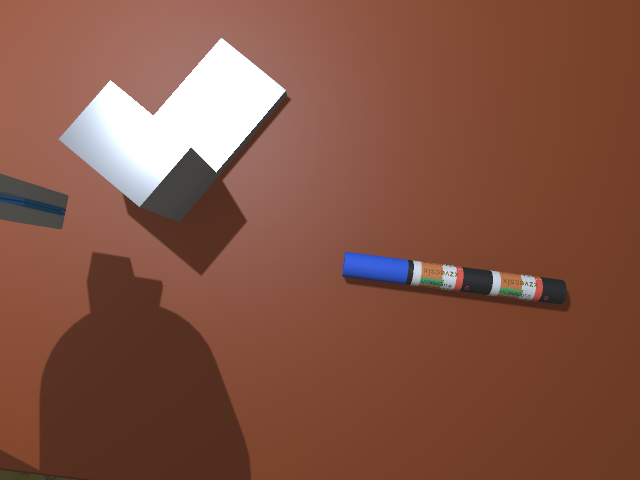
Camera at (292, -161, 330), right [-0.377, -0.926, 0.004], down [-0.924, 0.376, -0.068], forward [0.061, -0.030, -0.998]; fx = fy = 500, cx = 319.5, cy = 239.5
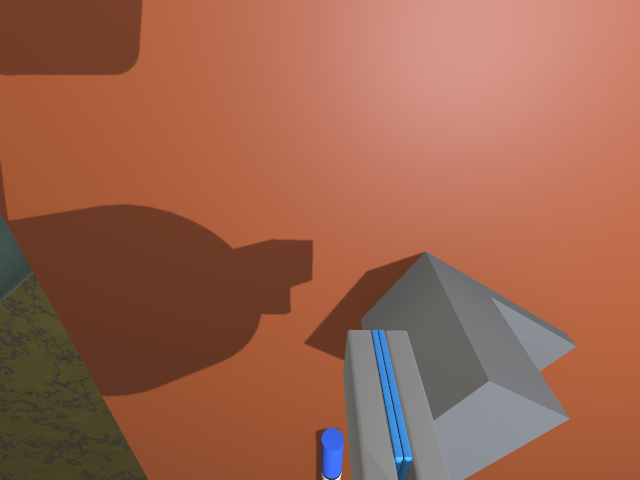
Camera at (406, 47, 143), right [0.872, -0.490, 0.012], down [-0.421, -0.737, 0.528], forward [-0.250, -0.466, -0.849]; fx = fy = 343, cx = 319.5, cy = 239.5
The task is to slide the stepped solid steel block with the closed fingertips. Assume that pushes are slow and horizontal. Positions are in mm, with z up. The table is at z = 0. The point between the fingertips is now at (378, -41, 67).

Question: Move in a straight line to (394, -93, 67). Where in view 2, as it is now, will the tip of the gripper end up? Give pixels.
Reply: (467, 417)

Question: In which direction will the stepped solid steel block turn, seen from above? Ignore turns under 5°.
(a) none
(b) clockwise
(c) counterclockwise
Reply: a

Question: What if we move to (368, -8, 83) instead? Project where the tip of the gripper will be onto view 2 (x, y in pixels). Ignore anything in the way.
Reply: (291, 340)

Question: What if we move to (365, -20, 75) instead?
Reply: (307, 347)

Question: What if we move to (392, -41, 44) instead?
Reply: (399, 290)

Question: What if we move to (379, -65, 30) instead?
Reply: (388, 317)
